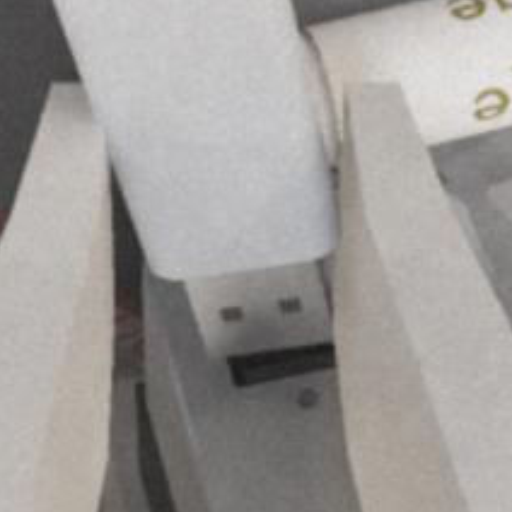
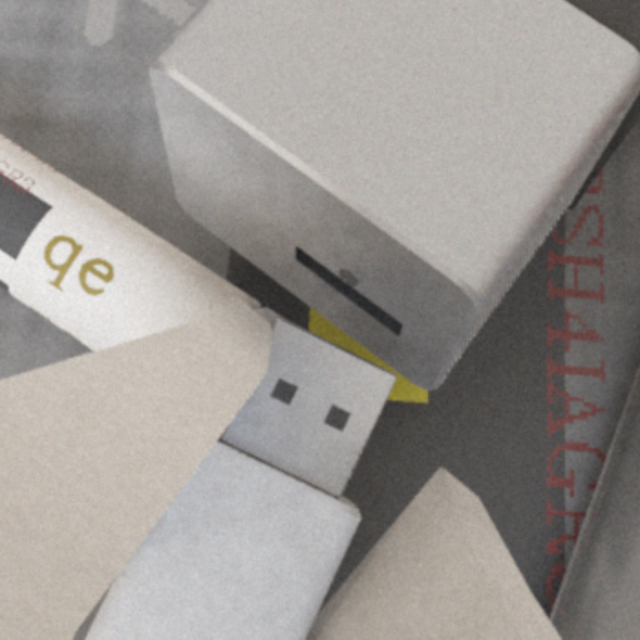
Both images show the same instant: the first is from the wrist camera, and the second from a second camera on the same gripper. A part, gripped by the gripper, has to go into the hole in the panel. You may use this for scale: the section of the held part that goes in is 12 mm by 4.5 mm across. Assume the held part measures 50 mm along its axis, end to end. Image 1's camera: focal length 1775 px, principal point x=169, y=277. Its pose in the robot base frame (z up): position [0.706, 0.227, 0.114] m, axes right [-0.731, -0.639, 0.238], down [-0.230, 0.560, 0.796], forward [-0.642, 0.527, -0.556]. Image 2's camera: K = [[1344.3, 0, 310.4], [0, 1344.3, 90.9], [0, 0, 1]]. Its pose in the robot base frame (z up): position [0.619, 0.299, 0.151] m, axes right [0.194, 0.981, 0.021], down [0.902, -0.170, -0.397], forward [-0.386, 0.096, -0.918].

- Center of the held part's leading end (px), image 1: x=272, y=333
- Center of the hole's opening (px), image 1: x=291, y=354
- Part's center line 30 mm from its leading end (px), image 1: x=199, y=87
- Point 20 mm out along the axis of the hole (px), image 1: x=303, y=227
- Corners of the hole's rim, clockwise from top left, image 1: x=222, y=347, x=346, y=320, x=361, y=361, x=235, y=388
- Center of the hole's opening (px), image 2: x=347, y=291
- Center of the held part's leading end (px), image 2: x=335, y=344
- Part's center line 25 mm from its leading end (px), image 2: x=211, y=605
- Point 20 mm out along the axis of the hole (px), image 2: x=211, y=467
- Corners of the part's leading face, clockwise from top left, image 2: x=273, y=314, x=278, y=316, x=398, y=375, x=389, y=371
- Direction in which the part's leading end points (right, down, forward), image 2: [0.44, -0.88, 0.17]
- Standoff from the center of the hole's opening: 4.7 mm
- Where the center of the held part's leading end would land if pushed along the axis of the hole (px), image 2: x=365, y=304
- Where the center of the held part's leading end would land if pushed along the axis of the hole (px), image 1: x=270, y=360
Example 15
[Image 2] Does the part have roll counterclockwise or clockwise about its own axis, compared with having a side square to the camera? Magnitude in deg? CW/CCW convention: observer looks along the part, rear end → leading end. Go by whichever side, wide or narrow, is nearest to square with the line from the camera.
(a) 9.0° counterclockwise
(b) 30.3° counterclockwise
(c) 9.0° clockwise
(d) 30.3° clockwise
c
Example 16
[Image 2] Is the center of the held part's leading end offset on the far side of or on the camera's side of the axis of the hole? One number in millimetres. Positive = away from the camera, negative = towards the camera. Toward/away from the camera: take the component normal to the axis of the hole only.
-0.4
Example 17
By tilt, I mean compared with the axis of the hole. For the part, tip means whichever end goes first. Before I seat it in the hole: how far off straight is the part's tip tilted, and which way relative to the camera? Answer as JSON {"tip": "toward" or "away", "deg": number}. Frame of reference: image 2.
{"tip": "toward", "deg": 10.8}
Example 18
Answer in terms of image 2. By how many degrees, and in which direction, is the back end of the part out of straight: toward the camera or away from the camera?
10.8°, away from the camera
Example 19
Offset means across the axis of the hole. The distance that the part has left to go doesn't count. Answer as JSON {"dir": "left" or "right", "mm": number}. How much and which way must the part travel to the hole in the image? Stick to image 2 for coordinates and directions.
{"dir": "left", "mm": 2.1}
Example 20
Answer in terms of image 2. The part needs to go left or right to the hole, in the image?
Left
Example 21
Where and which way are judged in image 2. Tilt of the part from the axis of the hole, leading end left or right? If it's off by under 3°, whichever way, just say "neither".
Left
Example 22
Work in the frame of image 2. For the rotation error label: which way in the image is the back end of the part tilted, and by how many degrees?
Right, 12.0°
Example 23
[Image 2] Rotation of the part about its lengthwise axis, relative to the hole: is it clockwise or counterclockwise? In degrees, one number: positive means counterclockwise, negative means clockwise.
-13.8
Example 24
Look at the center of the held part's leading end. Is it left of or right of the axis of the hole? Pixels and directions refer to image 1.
Left
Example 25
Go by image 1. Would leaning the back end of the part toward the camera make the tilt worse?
No
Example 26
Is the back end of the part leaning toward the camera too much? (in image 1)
No
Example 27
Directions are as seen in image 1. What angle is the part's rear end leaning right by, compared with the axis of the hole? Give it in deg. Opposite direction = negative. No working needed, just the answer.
-14.2
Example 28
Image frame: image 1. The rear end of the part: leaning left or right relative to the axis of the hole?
Left
